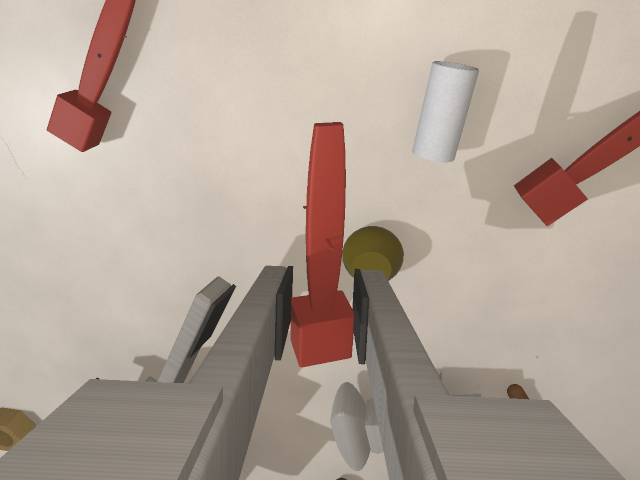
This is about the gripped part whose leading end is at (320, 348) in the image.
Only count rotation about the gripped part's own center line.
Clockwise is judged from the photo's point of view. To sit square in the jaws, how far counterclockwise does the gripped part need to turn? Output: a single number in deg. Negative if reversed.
-18
